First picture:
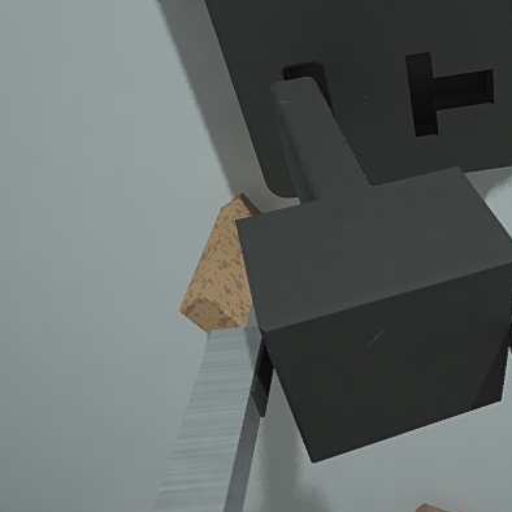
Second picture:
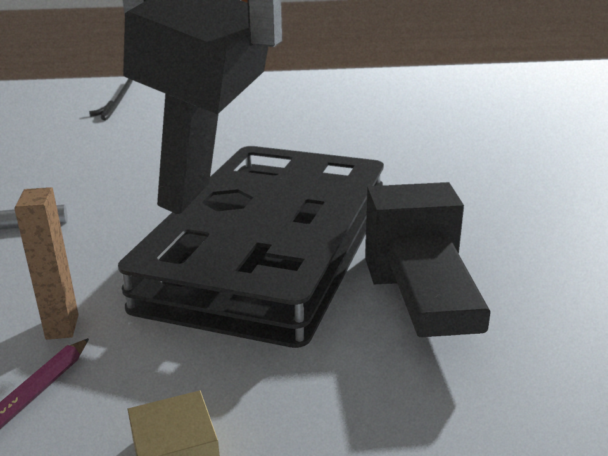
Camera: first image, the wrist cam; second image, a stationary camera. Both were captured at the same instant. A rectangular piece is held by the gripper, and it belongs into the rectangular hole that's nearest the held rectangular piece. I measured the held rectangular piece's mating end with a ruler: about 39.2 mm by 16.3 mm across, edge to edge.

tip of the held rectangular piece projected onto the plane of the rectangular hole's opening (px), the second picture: [188, 241]
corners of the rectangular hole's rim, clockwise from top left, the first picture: [280, 69], [321, 62], [341, 155], [305, 160]
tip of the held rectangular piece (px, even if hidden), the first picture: [301, 130]
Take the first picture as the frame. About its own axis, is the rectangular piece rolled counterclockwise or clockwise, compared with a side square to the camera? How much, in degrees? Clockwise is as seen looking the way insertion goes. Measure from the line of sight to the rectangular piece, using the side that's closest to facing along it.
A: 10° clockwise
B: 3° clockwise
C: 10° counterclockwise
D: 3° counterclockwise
A
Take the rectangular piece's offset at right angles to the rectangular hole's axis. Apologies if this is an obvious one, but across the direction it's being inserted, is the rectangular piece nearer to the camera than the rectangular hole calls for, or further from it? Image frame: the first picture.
nearer
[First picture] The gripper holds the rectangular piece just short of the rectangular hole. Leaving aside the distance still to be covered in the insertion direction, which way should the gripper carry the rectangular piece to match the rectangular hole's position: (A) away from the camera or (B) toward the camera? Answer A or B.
A
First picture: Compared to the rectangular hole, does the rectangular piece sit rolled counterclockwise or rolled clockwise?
clockwise
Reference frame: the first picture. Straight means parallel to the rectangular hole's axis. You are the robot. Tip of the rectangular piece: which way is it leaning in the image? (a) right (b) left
b
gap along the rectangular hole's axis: 33.4 mm
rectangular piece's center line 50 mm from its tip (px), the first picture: [334, 206]
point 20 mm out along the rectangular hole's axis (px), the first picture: [308, 133]
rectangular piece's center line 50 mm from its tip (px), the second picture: [191, 125]
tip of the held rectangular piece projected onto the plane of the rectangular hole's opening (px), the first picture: [309, 99]
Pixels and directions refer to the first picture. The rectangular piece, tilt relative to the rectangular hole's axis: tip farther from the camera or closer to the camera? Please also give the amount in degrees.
closer, 1°
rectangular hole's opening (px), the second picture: [184, 245]
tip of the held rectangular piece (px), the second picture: [183, 193]
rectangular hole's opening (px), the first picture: [312, 114]
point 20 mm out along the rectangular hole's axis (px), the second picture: [180, 217]
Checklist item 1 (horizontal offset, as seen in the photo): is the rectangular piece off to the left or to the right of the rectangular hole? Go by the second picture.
Right
